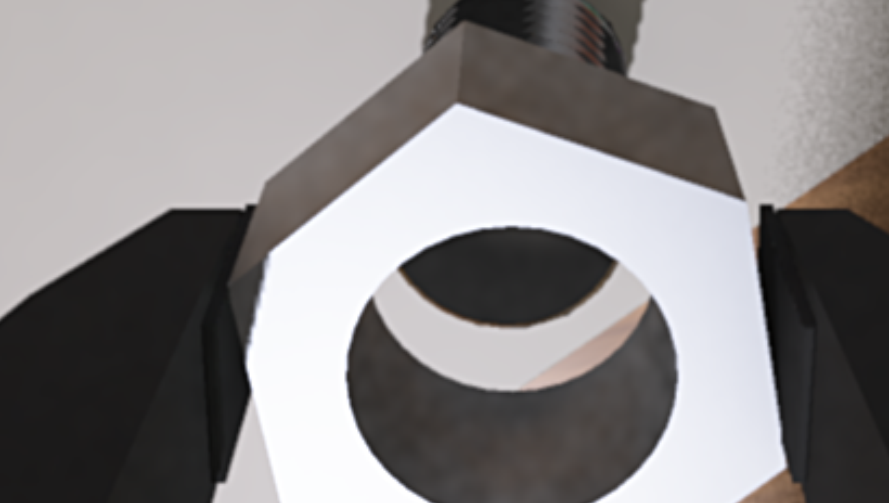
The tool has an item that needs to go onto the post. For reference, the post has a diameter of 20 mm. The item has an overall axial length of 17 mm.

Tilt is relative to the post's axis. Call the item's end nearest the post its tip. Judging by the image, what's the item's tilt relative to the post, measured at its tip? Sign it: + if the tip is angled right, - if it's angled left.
-3°
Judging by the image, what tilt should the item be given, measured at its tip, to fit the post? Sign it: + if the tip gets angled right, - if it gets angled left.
3°
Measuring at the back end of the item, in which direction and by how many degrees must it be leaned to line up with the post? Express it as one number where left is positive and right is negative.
+3°
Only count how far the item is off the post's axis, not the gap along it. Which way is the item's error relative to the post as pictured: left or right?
Right
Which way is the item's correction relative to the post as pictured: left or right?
Left
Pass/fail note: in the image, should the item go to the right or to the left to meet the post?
To the left
